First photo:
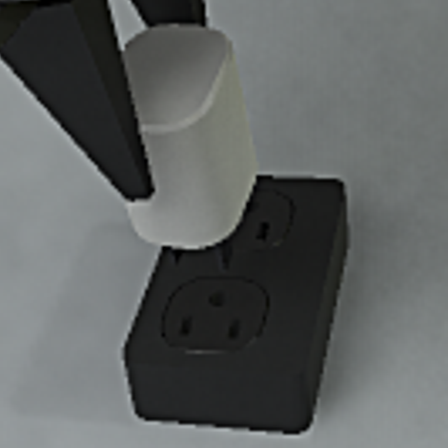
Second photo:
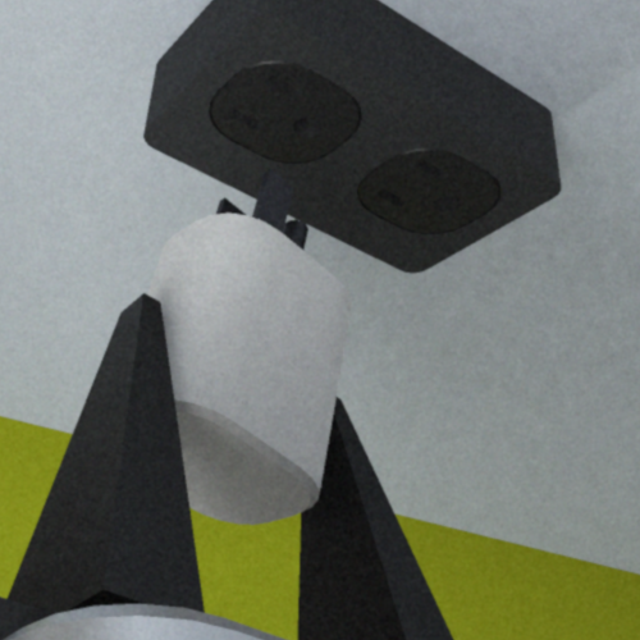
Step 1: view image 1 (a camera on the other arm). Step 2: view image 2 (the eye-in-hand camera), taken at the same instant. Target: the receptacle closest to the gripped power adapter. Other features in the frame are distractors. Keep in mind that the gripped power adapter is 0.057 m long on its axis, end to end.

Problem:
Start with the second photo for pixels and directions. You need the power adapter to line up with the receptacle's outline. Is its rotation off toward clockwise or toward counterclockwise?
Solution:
It's off toward clockwise.

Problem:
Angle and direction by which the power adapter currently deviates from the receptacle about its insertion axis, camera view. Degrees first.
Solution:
6.8° clockwise

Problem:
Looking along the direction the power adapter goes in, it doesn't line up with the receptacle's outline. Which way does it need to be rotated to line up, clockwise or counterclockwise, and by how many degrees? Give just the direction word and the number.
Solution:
counterclockwise 6.8

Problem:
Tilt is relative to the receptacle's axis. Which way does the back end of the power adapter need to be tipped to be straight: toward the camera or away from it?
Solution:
The back end needs to be tipped away from the camera.

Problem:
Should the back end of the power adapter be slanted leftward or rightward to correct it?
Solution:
It should be slanted rightward.

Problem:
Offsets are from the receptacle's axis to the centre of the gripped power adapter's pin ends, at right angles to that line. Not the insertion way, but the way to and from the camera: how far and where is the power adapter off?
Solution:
0.8 mm too far from the camera
